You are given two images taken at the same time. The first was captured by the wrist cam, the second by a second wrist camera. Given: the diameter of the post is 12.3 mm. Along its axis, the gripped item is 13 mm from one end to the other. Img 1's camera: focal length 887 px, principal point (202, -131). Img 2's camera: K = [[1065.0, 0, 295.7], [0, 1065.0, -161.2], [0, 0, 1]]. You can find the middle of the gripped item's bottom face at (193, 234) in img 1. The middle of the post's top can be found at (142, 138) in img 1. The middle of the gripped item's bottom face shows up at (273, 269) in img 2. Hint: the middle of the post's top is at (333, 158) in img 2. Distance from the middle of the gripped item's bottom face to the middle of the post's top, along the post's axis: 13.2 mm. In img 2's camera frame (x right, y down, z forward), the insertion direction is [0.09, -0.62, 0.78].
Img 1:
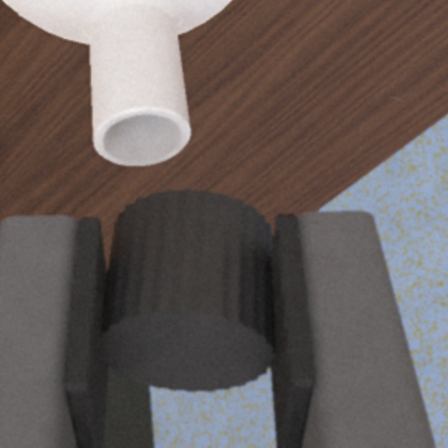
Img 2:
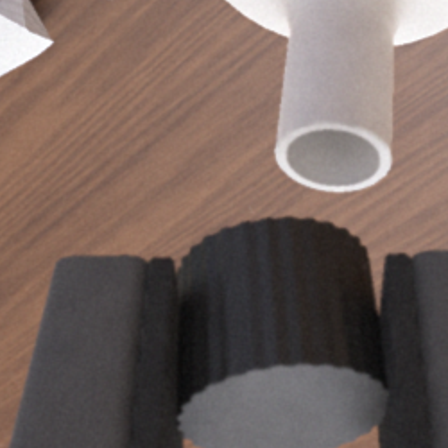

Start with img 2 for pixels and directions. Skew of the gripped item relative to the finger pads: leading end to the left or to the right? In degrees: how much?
4° left
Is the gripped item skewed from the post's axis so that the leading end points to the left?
yes
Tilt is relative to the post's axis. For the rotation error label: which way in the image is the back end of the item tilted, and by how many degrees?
Right, 10°
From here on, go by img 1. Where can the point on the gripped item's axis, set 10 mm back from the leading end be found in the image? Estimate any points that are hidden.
(187, 322)
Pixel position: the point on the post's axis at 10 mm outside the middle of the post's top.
(148, 211)
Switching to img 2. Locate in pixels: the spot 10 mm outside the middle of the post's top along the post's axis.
(327, 245)
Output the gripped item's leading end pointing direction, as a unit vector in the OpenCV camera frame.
[-0.09, -0.63, 0.77]
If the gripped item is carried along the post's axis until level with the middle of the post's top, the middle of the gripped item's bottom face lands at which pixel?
(286, 152)
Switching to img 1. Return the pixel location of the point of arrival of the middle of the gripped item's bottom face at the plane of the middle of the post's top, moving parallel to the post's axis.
(181, 136)
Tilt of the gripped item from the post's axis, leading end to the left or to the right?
right
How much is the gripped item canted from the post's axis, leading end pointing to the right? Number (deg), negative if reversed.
10
